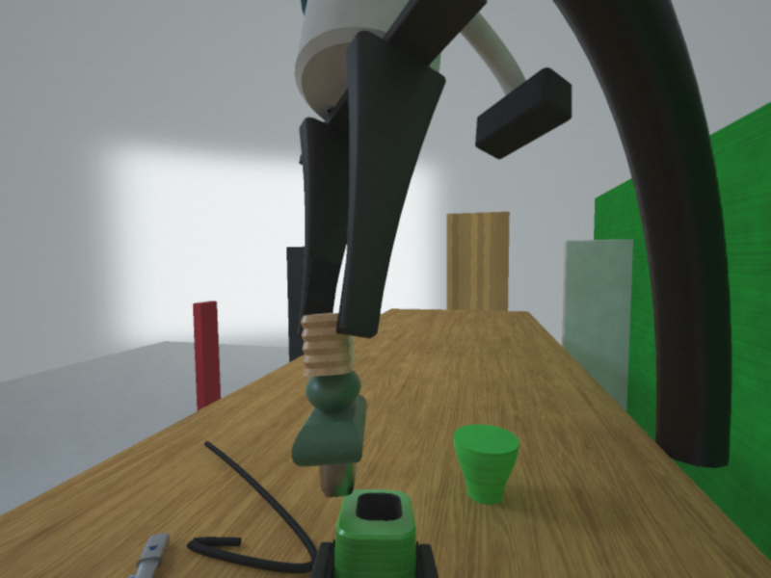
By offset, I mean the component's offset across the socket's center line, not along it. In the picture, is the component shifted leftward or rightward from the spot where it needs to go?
It's shifted leftward.
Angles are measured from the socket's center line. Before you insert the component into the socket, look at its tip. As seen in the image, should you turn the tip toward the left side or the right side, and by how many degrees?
The left side, 6 degrees
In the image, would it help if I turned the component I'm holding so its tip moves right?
No
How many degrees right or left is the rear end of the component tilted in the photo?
6° left.
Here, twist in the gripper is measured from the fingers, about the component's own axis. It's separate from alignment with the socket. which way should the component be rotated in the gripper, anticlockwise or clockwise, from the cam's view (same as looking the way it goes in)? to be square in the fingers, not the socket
anticlockwise
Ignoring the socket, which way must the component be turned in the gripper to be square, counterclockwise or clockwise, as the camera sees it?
It must be turned counterclockwise in the gripper.
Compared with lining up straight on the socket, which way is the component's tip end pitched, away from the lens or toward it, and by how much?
Away from the lens, 5°
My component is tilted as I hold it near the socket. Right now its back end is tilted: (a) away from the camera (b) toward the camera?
b
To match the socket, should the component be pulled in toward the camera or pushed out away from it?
Pulled in
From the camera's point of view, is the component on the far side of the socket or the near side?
The far side
